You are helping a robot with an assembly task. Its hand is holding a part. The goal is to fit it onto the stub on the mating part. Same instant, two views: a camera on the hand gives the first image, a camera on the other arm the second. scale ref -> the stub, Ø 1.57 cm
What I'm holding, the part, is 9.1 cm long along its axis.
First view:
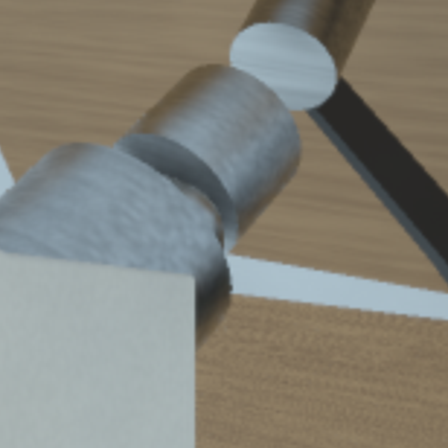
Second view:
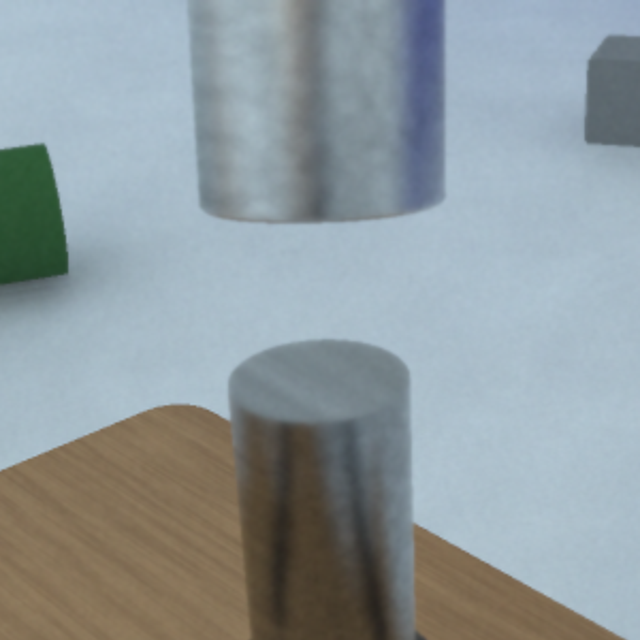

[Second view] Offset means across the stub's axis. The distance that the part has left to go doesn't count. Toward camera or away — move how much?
2.1 mm toward the camera.

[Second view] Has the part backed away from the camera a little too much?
Yes

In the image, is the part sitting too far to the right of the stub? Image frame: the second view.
Yes

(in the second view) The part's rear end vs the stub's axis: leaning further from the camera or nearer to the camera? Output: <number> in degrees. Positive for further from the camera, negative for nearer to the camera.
12

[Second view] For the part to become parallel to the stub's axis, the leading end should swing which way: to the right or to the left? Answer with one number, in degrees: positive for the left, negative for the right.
-1

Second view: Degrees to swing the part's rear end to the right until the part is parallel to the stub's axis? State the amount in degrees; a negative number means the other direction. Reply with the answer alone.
-1

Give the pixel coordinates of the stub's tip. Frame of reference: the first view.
[282, 68]

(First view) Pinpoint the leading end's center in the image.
[236, 129]

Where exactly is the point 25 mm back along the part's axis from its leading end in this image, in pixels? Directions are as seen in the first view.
[130, 242]

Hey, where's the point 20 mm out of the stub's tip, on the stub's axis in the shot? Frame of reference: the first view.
[230, 169]

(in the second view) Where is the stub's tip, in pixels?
[318, 379]

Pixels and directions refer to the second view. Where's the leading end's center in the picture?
[322, 204]

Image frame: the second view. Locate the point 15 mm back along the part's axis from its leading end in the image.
[316, 8]

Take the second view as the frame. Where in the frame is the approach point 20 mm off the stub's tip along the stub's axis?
[305, 150]

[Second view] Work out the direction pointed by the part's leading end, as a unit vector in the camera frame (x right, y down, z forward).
[0.04, 0.93, 0.37]

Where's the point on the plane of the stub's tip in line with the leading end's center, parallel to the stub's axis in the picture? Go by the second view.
[330, 367]

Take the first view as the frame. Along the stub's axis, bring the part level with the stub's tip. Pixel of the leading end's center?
[274, 55]
